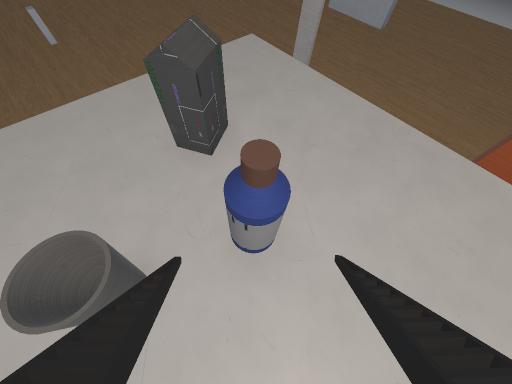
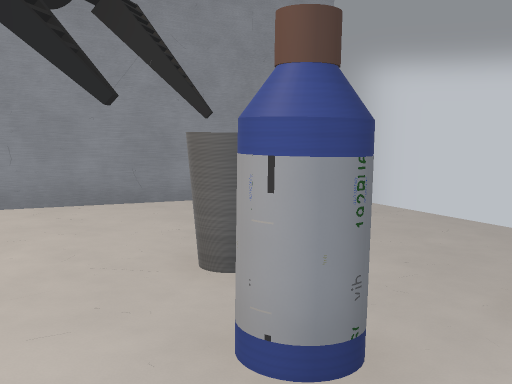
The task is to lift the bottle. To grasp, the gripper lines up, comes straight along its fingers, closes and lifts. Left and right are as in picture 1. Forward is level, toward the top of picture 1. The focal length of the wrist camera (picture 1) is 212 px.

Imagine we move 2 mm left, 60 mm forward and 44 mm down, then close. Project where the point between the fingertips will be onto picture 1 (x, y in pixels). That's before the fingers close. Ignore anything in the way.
(254, 209)

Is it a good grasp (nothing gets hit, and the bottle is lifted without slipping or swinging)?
Yes
